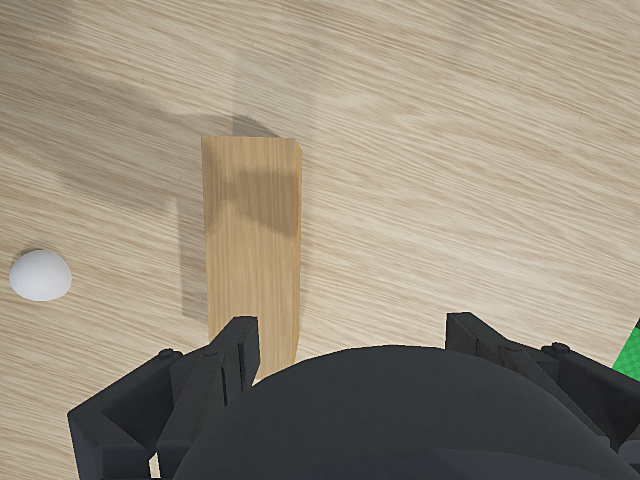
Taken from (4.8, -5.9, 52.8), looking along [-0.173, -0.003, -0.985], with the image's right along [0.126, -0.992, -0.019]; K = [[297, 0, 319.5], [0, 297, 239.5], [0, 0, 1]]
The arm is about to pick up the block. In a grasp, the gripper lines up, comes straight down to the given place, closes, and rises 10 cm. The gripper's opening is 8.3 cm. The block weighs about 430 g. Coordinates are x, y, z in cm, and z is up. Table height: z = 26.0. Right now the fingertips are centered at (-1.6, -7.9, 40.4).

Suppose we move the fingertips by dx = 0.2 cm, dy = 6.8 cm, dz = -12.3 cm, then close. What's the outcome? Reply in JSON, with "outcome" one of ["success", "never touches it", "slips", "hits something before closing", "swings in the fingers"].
{"outcome": "success"}
